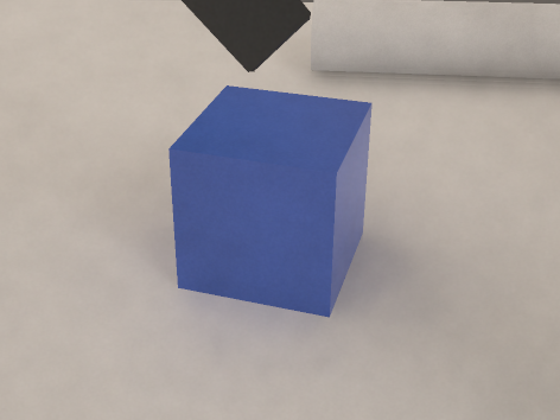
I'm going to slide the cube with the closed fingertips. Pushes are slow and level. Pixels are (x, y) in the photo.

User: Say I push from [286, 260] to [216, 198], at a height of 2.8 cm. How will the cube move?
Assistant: It slides, and turns clockwise by about 25° (seen from above).
